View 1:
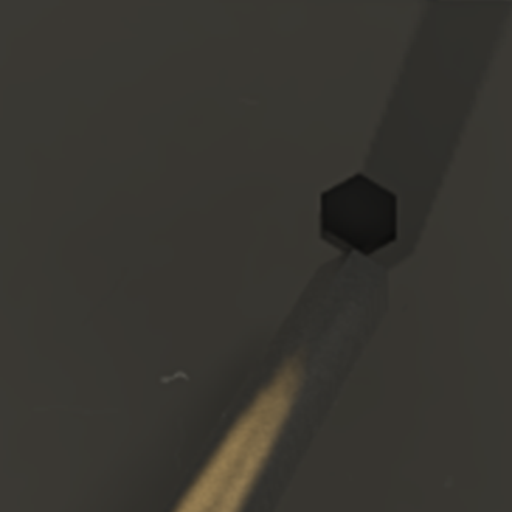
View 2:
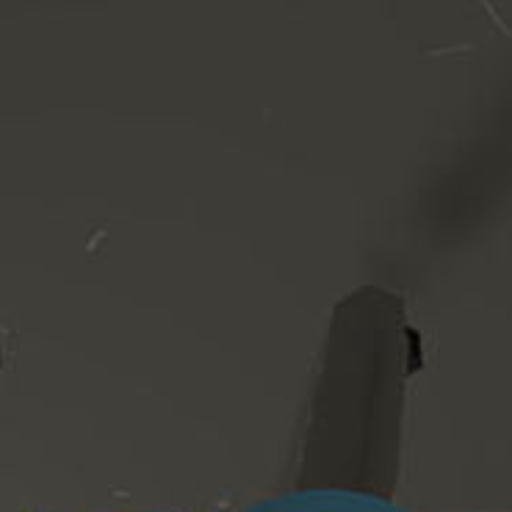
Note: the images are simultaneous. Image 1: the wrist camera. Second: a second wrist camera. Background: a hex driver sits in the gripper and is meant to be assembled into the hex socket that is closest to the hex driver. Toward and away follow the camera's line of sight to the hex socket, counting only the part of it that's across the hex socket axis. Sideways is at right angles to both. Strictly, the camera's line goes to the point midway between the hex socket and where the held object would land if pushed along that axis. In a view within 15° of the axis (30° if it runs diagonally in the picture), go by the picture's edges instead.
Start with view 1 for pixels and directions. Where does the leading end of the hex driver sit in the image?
[355, 285]
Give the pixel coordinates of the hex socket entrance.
[358, 217]
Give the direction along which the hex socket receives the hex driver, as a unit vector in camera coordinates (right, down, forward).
[-0.02, -0.25, 0.97]
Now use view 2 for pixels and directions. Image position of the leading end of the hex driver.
[371, 319]
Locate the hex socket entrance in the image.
[385, 349]
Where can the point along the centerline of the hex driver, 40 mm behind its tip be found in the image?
[351, 448]
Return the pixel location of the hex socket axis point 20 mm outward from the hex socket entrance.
[333, 463]
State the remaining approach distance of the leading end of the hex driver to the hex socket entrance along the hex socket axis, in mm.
4.1 mm
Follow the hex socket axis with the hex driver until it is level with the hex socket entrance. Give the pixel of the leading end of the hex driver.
[381, 298]
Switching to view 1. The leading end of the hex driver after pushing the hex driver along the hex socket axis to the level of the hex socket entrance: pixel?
[356, 278]
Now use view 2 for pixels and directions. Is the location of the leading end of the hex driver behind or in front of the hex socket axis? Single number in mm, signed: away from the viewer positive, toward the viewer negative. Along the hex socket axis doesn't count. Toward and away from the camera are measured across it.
-4.6
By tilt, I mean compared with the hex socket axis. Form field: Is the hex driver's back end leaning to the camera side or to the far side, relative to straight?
The back end leans 17° to the camera side.
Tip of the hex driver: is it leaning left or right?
Left.
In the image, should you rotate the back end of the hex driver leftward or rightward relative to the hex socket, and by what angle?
Leftward, 4°
